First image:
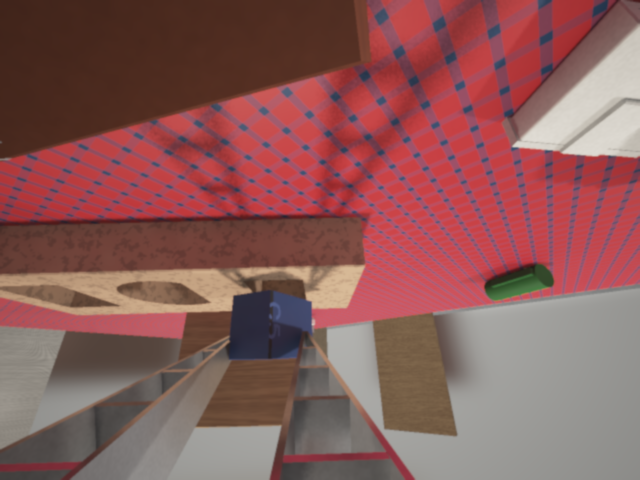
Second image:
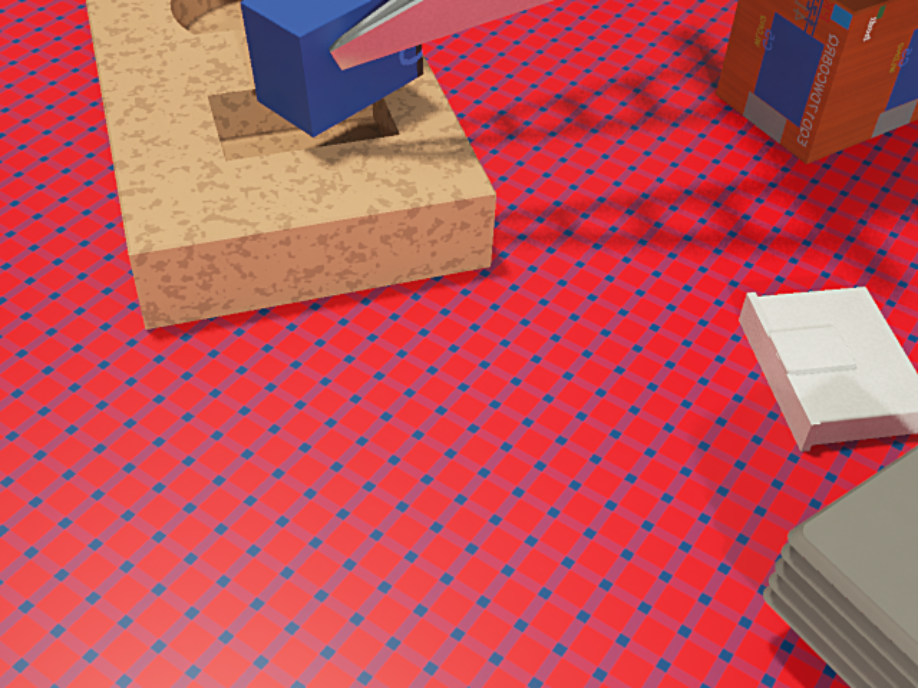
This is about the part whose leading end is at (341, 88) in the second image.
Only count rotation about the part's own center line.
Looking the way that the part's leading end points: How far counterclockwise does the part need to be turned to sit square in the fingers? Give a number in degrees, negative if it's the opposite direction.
-27.6
